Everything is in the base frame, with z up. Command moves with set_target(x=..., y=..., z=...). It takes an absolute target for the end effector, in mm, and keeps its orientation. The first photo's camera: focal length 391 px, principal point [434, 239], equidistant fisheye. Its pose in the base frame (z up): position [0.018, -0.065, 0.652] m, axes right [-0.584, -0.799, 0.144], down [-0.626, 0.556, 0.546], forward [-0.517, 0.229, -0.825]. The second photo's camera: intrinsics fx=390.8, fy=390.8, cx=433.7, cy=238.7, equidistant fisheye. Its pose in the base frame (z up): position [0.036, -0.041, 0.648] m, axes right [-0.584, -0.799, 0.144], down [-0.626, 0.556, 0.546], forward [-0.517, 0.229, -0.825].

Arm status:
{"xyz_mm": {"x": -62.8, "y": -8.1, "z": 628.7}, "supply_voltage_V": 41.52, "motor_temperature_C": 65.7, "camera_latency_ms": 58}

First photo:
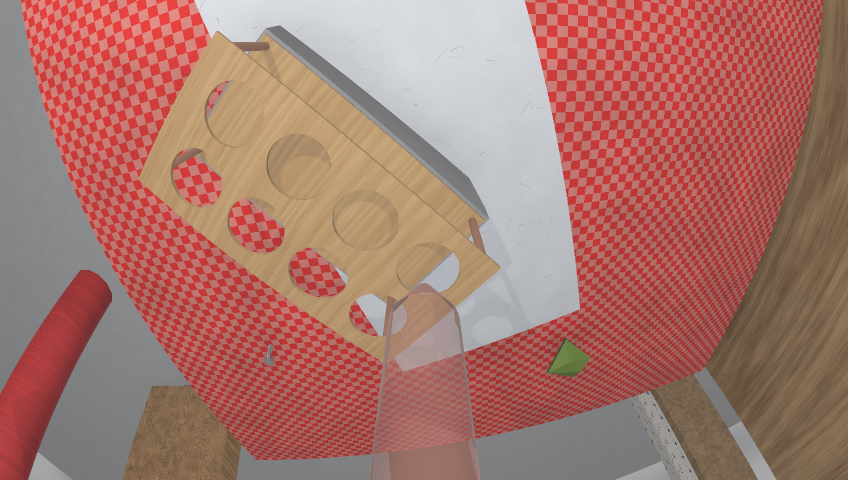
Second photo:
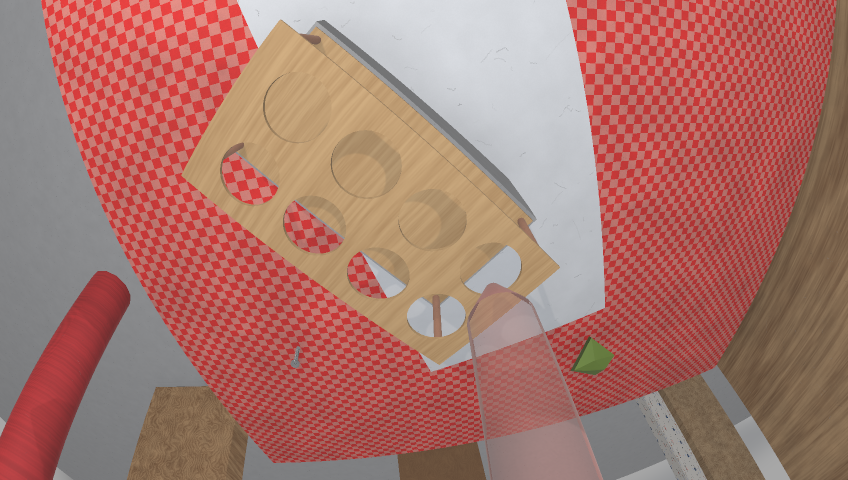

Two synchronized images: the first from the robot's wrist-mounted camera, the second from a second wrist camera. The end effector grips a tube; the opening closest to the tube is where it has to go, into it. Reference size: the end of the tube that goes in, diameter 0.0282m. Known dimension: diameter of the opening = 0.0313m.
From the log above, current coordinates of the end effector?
{"x": -62.8, "y": -8.1, "z": 628.7}

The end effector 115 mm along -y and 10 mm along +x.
set_target(x=-52.8, y=-123.1, z=628.7)

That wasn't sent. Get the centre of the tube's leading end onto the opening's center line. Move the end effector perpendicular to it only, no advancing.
set_target(x=-64.7, y=-9.2, z=629.0)
